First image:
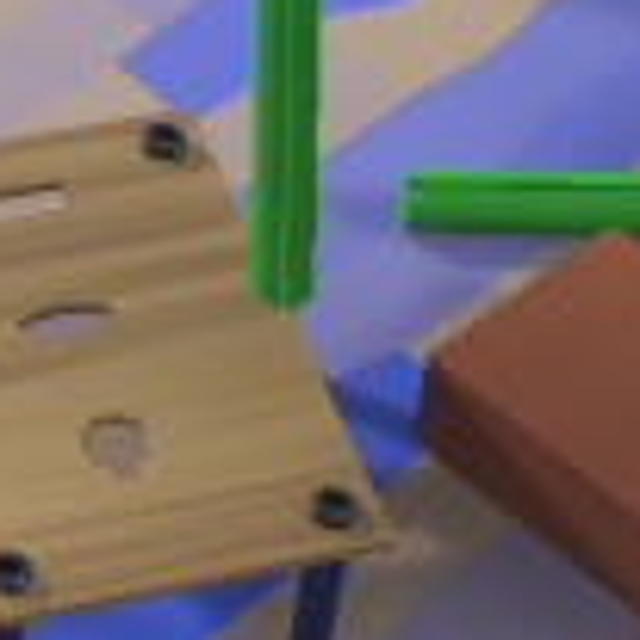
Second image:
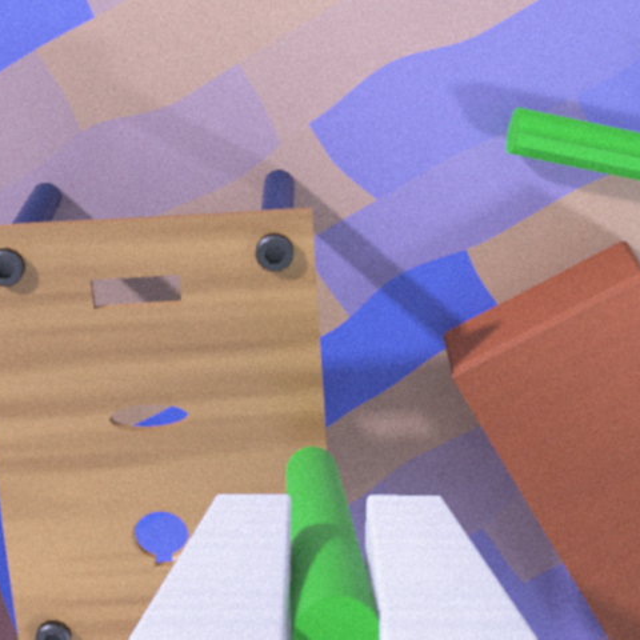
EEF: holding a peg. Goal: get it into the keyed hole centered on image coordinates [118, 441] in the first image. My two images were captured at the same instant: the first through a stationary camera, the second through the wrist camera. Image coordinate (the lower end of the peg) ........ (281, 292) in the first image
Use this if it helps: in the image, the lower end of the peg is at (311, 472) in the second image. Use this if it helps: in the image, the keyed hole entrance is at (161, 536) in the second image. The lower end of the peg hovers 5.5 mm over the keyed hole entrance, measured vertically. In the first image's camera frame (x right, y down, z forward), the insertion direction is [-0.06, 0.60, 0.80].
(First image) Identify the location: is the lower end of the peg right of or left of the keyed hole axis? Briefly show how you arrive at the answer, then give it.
Tip at (281, 292), keyed hole at (118, 441)
Gap along the axis ≈ 5.5 mm
Pushed straight in, it lands at (276, 326)
Its miss has a component of 142.3 px right
Scale that way ≈ 8.86 px/mm
Offset = 142.3 / 8.86 = 16.1 mm
Final answer: Right

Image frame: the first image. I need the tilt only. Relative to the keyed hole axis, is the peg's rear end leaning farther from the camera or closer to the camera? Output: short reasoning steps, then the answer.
If it were straight, the peg would be seen about 45° from end-on
It's seen about 65° from end-on
Its rear end leans 65 - 45 = 20° farther from the camera, so its tip points closer to the camera
Final answer: Farther

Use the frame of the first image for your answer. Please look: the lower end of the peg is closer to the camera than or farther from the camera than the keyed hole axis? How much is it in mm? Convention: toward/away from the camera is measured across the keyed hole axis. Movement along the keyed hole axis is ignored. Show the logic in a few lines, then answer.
The first image: tip at (281, 292), keyed hole at (118, 441)
The second image: tip at (311, 472), keyed hole at (161, 536)
Let g be the gap along the axis, d the offset away from the first image's camera, and s the offset to the right in the first image
s ≈ 16.1 mm
In the first image it looks 18.8 mm out along the axis: 0.67 g + 0.74 d - 0.02 s = 18.8
In the second image it looks -11.9 mm out along the axis: 0.55 g - 0.82 d + 0.14 s = -11.9
Solving: g = 5.4 mm, d = 20.9 mm
Final answer: 20.9 mm farther

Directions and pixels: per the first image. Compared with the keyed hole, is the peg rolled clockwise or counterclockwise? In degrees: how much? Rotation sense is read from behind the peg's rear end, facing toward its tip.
4° clockwise

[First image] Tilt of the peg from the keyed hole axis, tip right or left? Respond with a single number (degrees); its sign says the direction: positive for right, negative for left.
+6

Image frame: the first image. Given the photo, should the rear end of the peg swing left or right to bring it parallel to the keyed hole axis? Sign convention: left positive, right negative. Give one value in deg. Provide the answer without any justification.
-6
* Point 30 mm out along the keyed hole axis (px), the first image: (138, 251)
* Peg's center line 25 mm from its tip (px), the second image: (317, 506)
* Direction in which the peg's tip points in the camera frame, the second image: [-0.02, 0.09, 1.00]
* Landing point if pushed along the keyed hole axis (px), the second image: (311, 452)

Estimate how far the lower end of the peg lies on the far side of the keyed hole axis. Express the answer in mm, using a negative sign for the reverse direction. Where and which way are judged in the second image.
-16.1

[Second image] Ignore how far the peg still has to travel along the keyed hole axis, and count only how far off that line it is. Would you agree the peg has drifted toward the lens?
Yes
